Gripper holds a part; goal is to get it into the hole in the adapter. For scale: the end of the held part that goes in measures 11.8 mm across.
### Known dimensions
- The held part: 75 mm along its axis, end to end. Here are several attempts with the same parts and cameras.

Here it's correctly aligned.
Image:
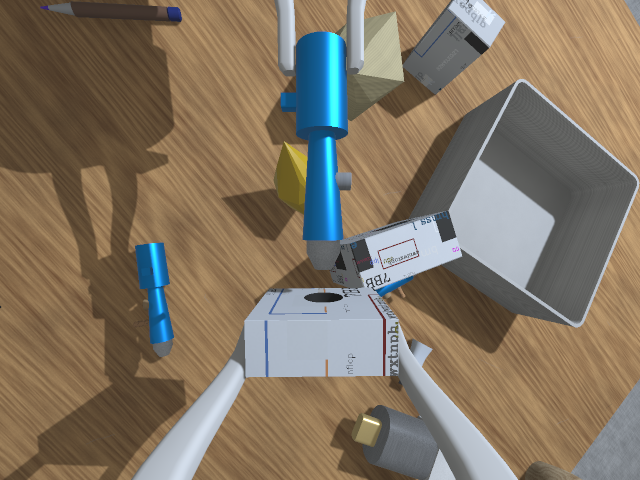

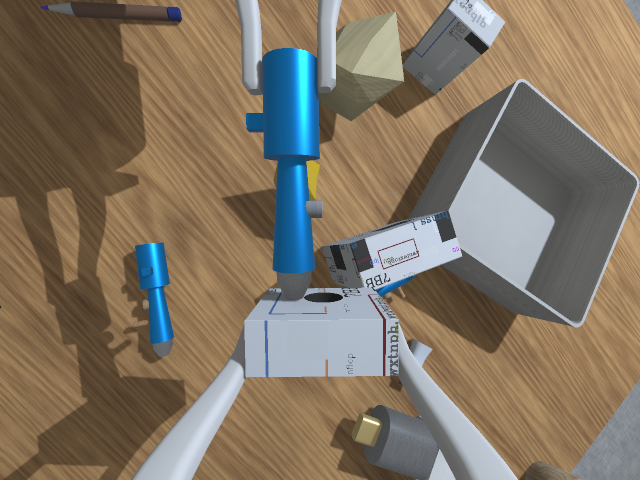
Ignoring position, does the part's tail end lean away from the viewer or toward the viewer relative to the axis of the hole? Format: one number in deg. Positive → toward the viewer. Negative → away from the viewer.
+5
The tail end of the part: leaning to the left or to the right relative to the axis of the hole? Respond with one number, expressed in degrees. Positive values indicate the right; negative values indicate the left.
0
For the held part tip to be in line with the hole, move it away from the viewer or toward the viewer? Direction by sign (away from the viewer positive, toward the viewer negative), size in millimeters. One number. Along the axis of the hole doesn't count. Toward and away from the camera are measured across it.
+2.6

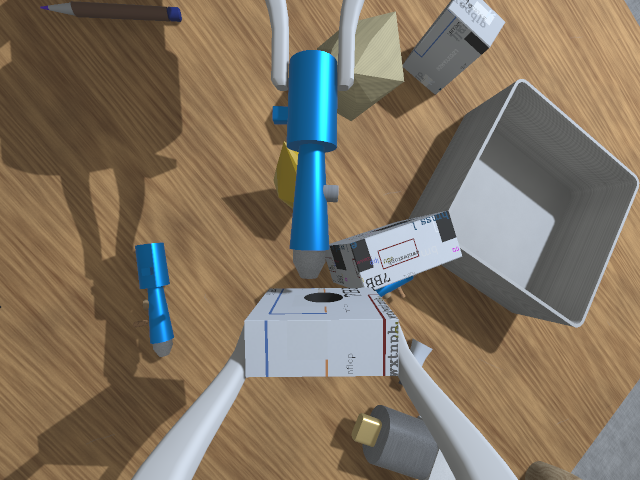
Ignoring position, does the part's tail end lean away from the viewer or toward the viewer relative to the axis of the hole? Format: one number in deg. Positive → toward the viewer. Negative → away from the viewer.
-1
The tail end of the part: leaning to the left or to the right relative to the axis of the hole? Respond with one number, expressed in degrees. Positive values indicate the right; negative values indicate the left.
+2
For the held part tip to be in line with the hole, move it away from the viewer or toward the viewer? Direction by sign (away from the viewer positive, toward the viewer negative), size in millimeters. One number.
-2.6

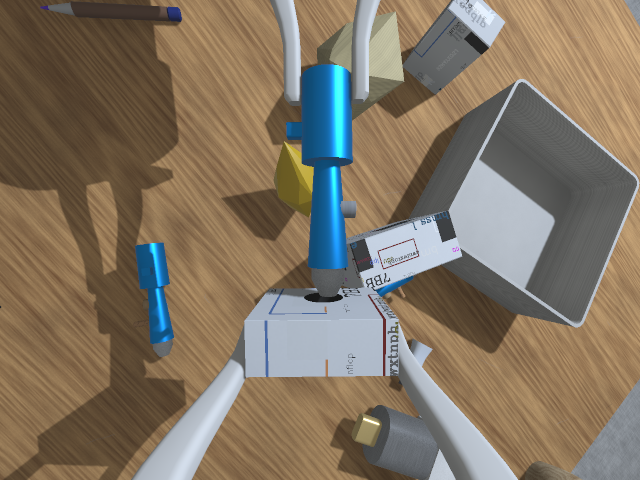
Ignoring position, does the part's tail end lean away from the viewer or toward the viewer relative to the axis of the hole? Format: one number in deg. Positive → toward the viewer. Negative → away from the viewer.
0
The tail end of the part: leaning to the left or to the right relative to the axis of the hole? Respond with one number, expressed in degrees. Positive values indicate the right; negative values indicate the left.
0
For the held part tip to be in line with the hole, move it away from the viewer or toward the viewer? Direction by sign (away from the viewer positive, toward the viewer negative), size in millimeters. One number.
-0.4

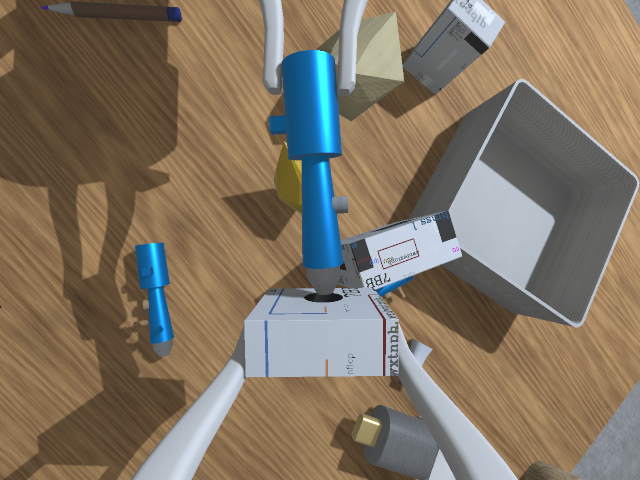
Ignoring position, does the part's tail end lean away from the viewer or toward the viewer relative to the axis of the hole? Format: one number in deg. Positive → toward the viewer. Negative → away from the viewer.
+5
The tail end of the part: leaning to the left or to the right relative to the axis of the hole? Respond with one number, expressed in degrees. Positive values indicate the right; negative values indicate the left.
-4
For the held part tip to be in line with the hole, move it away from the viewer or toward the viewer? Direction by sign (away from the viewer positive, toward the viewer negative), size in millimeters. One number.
+0.2

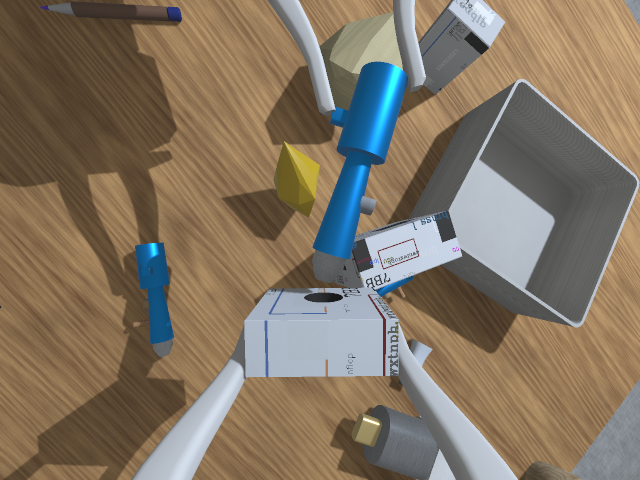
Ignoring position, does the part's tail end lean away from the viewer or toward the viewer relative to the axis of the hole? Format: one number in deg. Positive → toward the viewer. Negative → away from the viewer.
0
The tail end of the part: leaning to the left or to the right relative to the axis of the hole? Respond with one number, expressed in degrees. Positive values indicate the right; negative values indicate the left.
+17
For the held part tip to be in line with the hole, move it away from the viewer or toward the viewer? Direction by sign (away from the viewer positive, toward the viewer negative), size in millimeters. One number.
-3.5

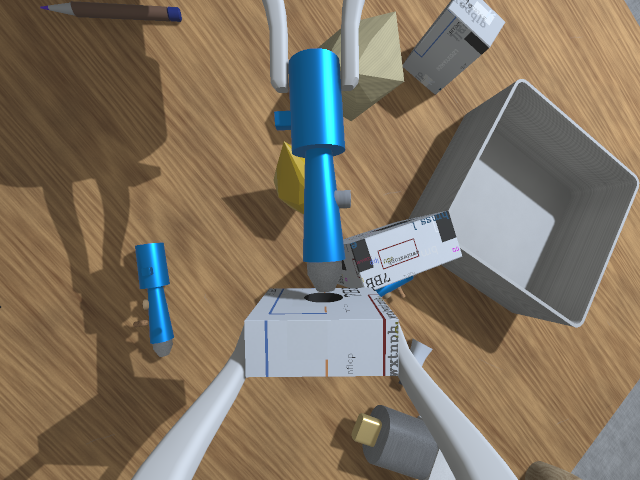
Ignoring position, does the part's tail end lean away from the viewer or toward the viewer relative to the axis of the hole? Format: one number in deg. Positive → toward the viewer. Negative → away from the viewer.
-1
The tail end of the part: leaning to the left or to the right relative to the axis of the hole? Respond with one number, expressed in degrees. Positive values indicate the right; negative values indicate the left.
-2
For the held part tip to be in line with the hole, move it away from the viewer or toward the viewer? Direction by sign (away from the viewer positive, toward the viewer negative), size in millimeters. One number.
+4.5

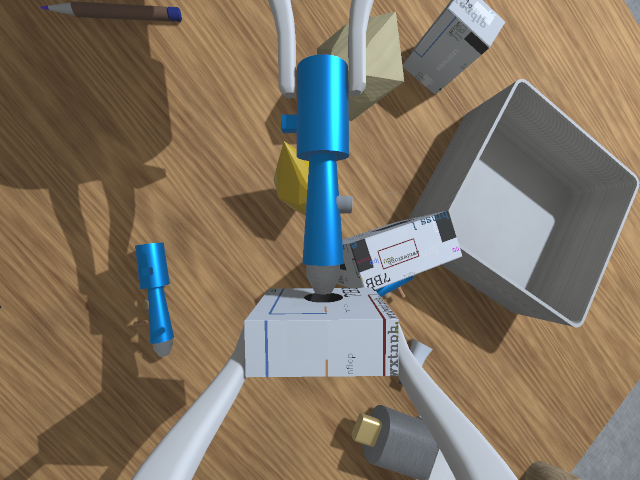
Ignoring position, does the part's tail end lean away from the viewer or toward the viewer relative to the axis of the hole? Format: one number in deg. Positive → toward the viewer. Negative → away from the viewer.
0
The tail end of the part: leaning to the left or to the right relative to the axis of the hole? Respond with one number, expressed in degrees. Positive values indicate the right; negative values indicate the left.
0
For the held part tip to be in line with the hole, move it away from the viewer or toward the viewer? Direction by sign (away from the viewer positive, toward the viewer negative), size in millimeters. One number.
+1.9
